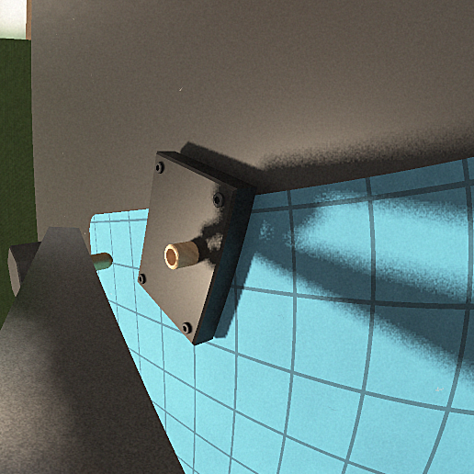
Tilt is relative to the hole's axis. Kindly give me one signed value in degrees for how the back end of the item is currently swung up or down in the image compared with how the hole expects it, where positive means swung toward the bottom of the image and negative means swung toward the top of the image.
+4°
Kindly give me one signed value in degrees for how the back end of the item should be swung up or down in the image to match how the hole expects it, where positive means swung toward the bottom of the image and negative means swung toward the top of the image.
-4°
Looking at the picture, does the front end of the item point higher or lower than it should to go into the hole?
higher
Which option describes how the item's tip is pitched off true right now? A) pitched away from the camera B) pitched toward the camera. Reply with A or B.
A
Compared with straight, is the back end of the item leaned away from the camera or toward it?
Toward the camera
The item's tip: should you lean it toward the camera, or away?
toward
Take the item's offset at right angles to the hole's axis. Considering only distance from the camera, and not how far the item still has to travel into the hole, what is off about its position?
It is too far from the camera
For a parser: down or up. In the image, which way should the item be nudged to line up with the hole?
down
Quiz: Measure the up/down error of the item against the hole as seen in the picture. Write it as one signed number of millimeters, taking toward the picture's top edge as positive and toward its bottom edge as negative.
+2.6 mm
